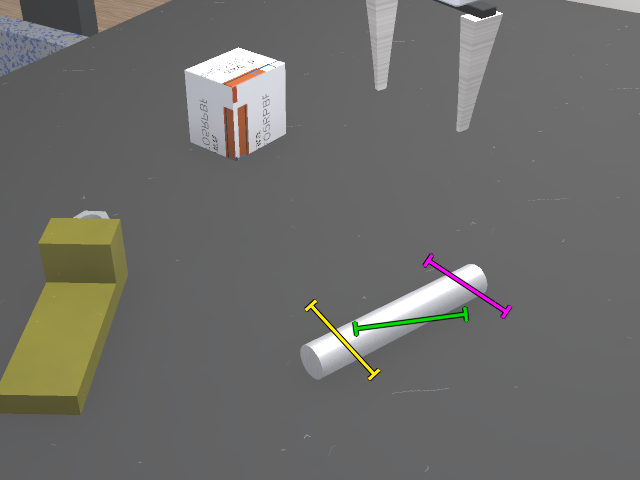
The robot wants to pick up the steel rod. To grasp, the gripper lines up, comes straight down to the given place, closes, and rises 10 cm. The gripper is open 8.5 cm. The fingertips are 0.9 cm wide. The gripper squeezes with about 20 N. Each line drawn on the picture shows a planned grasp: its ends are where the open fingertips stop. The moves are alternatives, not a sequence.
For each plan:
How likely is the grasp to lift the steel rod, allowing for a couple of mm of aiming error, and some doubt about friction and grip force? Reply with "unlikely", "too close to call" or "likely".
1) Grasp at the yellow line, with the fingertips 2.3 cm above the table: unlikely
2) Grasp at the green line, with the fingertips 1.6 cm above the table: unlikely
